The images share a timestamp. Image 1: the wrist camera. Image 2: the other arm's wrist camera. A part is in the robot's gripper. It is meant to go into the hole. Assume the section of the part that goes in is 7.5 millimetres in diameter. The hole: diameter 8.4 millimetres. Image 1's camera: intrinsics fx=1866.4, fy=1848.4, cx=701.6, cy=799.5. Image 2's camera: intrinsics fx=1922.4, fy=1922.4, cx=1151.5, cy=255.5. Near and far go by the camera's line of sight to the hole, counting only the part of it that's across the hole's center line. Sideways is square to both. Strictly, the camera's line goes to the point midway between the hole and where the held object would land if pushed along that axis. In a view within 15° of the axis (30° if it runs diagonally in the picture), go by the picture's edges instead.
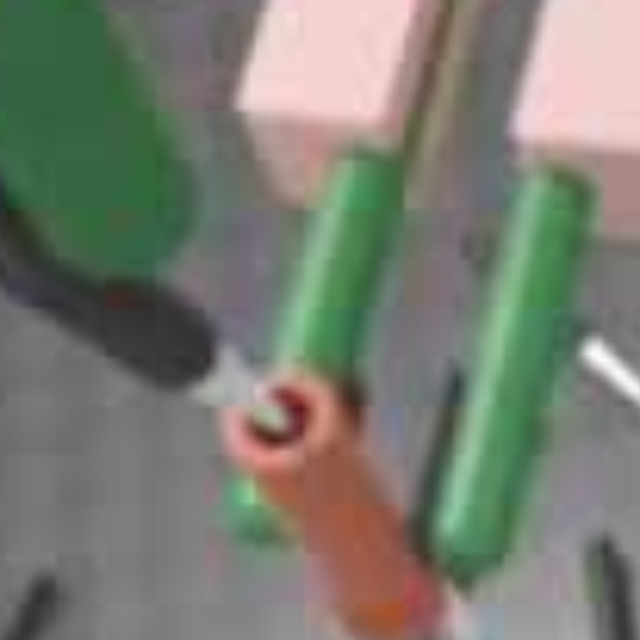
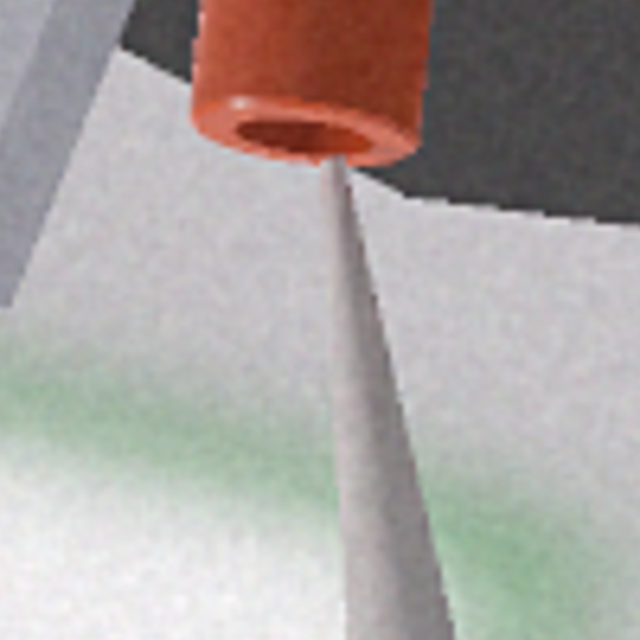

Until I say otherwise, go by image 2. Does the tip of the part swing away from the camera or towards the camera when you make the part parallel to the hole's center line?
Away
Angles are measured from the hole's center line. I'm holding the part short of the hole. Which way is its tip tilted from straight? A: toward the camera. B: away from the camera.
A
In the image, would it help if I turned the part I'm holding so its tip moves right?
Yes
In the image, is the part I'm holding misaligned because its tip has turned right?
No
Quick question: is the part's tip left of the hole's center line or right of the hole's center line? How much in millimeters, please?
1.7 mm right
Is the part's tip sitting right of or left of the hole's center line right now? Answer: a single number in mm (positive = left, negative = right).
-1.7
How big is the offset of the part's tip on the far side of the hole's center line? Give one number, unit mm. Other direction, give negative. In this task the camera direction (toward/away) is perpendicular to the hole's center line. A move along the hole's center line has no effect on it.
0.6
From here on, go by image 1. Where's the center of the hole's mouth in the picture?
x=278, y=417
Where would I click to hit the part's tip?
x=283, y=423
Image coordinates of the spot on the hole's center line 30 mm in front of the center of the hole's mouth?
x=185, y=267
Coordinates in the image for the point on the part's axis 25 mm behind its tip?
x=217, y=376
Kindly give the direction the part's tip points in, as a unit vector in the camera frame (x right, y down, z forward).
[0.05, -0.01, 1.00]
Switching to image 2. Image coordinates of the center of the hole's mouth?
x=304, y=138
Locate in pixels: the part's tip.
x=331, y=158
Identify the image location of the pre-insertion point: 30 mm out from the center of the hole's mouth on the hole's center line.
x=253, y=608
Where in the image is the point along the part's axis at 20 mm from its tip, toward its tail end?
x=375, y=459
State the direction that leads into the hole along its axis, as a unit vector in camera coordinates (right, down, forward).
[0.00, -0.97, 0.24]
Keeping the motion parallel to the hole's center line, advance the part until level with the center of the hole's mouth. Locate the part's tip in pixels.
x=333, y=143
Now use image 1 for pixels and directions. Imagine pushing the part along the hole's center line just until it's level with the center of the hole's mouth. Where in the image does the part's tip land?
x=286, y=428
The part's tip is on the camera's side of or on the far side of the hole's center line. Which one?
Camera's side
